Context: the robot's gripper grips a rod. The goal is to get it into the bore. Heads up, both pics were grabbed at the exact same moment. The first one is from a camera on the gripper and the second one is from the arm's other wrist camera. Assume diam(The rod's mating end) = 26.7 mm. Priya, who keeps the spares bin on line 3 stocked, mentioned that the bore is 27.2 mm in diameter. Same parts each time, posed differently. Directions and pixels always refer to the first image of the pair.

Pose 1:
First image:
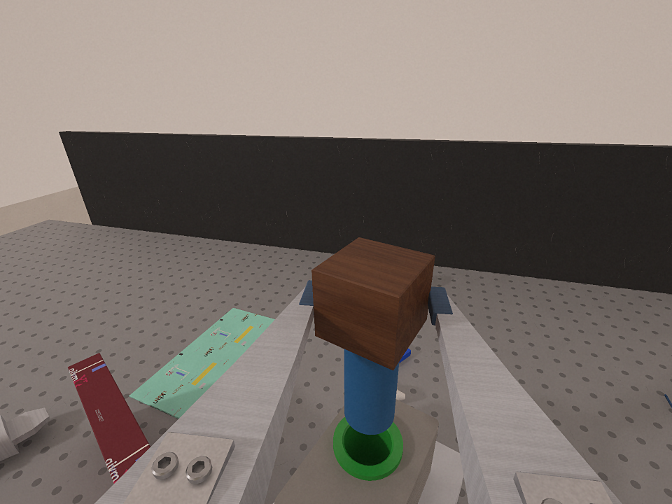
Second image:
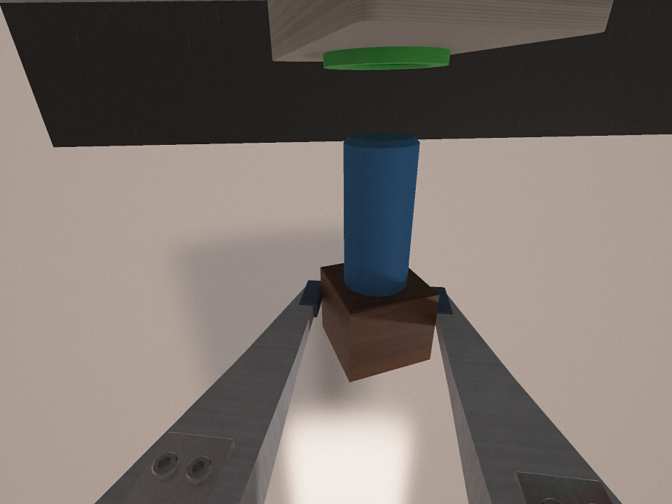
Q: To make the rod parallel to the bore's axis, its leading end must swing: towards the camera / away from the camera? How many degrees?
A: 0°
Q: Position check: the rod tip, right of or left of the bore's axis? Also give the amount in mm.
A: Right, 0.1 mm
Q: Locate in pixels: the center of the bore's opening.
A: [367, 440]
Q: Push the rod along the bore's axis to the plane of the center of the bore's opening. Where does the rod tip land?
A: [368, 439]

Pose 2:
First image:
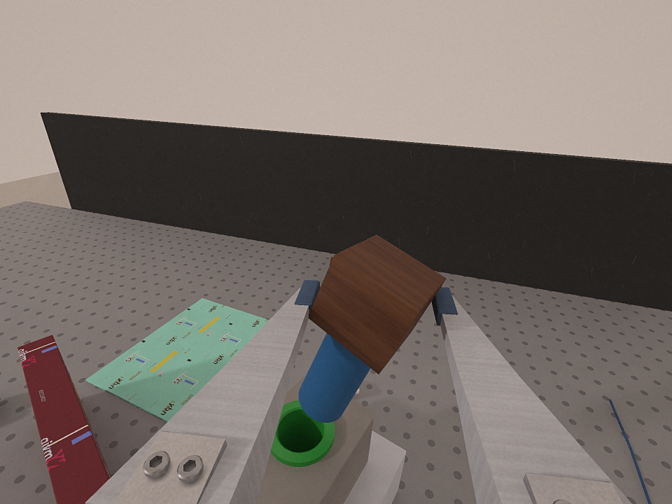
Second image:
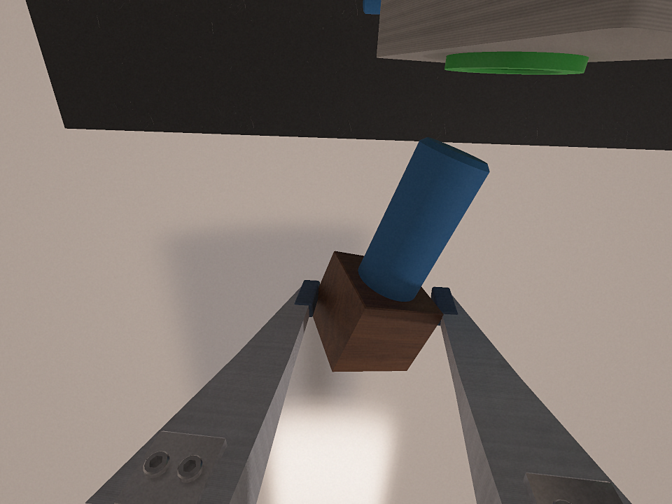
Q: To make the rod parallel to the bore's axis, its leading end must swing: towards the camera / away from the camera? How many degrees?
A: Towards, 5°
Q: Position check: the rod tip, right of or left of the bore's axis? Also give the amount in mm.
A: Right, 10.9 mm
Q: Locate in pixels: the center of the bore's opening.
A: [301, 428]
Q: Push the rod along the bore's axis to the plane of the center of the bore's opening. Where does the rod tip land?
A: [319, 430]

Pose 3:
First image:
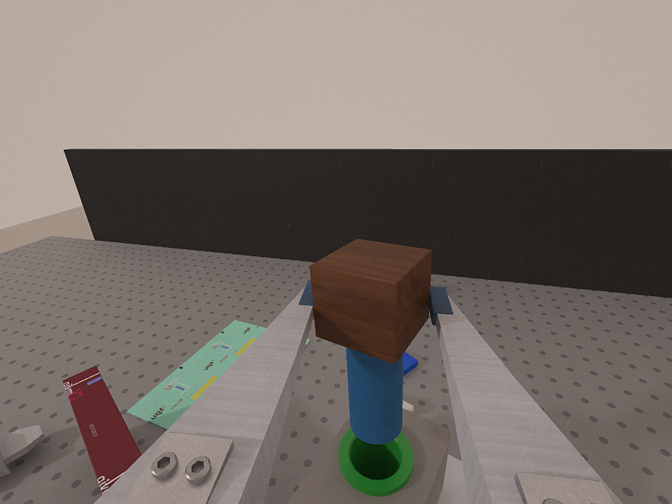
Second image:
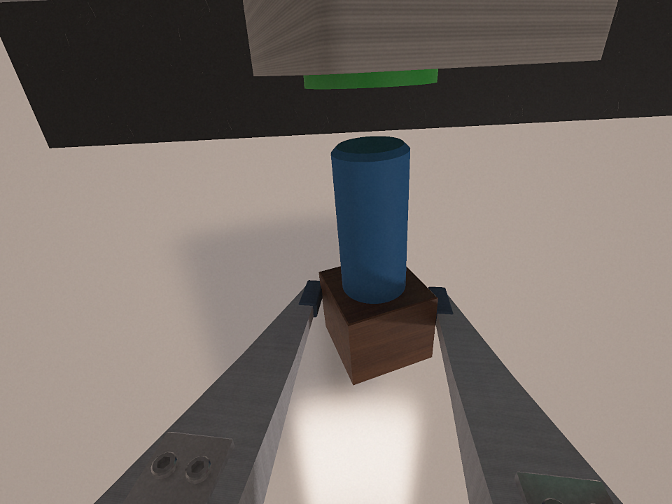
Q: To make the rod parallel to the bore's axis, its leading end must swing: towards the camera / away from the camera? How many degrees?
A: Away, 3°
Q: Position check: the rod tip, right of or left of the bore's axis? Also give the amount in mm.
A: Left, 0.1 mm
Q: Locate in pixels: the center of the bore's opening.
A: [375, 452]
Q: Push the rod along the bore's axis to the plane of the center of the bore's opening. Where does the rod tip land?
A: [375, 448]
